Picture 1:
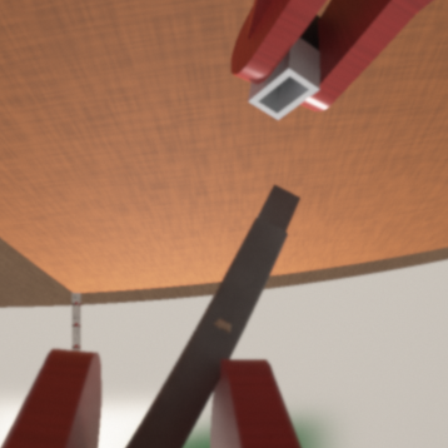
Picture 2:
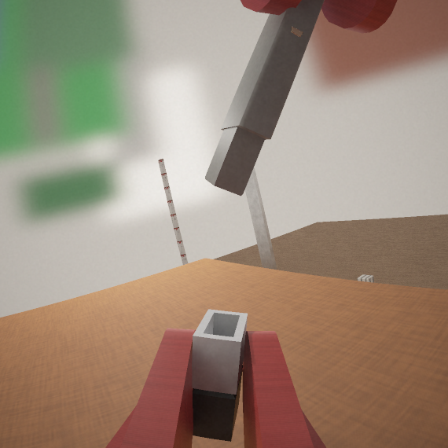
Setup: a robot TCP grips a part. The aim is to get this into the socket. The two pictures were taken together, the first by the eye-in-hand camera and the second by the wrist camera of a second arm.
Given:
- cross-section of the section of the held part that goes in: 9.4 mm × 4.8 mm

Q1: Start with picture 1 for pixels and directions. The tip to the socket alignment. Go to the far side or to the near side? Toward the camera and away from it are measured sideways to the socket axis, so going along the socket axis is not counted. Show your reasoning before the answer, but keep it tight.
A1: Picture 1: tip at [278, 207], socket at [283, 95]
Picture 2: tip at [221, 187], socket at [222, 323]
Let g be the gap along the axis, d the offset away from picture 1's camera, and s the offset to the right in picture 1
s ≈ 1.0 mm
In picture 1 it looks 18.4 mm out along the axis: 0.72 g + 0.69 d - 0.01 s = 18.4
In picture 2 it looks 22.2 mm out along the axis: 0.91 g + 0.36 d - 0.2 s = 22.2
Solving: g = 23.9 mm, d = 1.7 mm
=> Near side
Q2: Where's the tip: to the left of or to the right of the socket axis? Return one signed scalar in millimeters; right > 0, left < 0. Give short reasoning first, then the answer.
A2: Tip at [278, 207], socket at [283, 95]
Gap along the axis ≈ 24.0 mm
Pushed straight in, it lands at [288, 101]
Its miss has a component of 5.2 px right
Scale that way ≈ 5.11 px/mm
Offset = 5.2 / 5.11 = 1.0 mm
=> +1.0
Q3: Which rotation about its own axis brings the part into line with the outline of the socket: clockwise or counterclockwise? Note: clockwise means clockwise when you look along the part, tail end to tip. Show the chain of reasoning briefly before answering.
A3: Across its tip, its midline runs from [266, 200] to [290, 213]
Matched to the socket, that would run from [268, 198] to [287, 215]
So it's rolled about 23° counterclockwise
=> Clockwise
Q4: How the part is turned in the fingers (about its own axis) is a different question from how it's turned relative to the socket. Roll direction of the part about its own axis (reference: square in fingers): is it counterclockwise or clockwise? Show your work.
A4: Across its tip, its midline runs from [266, 200] to [290, 213]
Square in the fingers, that would run from [265, 202] to [290, 212]
So it's rolled about 9° clockwise
=> Clockwise
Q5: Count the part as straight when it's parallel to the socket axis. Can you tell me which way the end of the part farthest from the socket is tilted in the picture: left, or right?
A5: Left
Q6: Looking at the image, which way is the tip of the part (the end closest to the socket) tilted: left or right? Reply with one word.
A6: right
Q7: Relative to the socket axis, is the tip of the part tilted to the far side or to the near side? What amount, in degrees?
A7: Far side, 12°
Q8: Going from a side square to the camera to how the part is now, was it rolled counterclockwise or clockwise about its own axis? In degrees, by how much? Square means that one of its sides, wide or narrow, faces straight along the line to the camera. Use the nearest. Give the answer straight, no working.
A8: Clockwise, 3°
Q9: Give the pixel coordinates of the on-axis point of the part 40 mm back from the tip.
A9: [165, 423]
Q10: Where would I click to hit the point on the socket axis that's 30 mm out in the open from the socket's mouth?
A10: [268, 234]
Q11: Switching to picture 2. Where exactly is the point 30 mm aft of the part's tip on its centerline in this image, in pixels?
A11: [284, 33]
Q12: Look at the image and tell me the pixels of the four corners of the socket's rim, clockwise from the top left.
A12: [214, 312], [239, 315], [233, 337], [203, 333]
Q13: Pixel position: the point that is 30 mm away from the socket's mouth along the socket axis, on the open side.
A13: [233, 151]
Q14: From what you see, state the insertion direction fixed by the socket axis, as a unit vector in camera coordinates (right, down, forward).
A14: [-0.06, 1.00, 0.04]
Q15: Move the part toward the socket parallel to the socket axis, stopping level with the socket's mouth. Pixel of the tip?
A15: [213, 321]
